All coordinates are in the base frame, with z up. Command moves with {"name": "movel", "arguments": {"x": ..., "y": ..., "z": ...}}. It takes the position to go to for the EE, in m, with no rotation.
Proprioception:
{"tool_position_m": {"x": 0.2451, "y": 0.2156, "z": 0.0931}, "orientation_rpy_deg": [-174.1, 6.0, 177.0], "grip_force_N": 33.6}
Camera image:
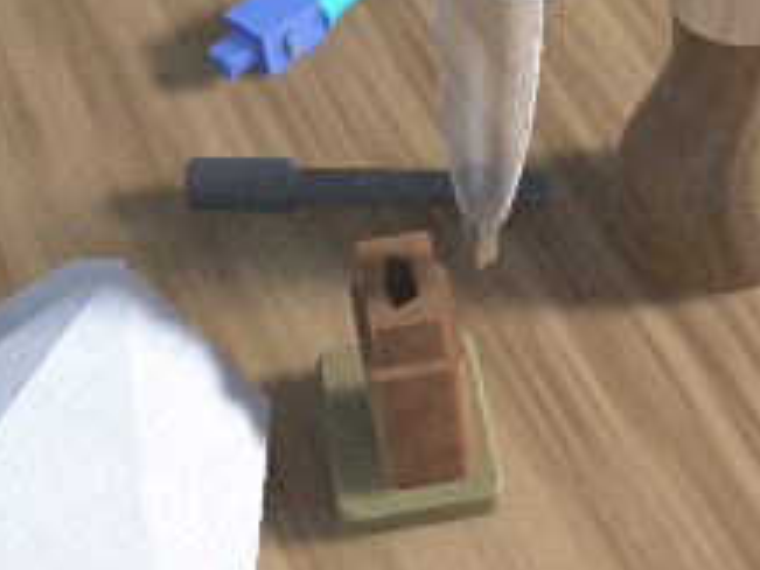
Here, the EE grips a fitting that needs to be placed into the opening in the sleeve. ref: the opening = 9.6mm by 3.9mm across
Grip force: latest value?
33.6 N

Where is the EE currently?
{"x": 0.2451, "y": 0.2156, "z": 0.0931}

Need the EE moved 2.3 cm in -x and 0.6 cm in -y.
{"name": "movel", "arguments": {"x": 0.2221, "y": 0.2096, "z": 0.0931}}

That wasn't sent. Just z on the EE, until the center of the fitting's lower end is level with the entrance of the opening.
{"name": "movel", "arguments": {"x": 0.2451, "y": 0.2156, "z": 0.0890}}
